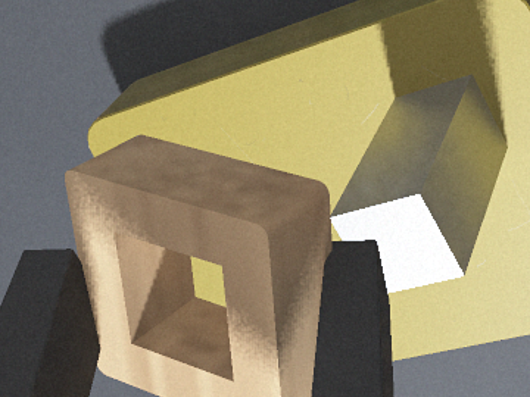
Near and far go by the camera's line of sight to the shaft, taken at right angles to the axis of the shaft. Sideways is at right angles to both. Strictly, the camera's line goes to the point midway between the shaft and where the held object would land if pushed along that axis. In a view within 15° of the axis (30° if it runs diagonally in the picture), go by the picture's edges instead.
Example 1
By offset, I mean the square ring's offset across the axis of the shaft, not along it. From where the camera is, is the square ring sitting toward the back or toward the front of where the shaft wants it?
front
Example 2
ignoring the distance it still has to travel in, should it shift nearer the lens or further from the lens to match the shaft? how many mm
further from the lens, 4 mm
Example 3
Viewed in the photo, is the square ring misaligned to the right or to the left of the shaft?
Left
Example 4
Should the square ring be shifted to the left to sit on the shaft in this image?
No
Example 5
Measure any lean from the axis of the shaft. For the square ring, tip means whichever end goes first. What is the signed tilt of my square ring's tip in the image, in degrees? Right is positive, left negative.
17°
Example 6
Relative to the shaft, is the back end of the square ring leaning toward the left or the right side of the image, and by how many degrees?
Toward the left side, 17 degrees
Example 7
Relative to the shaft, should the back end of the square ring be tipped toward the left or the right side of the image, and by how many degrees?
Toward the right side, 17 degrees
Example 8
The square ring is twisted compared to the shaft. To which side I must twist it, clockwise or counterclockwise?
Counterclockwise
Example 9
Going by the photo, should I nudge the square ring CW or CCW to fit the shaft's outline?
Nudge it 23° CCW.
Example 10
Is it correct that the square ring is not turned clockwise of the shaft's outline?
No
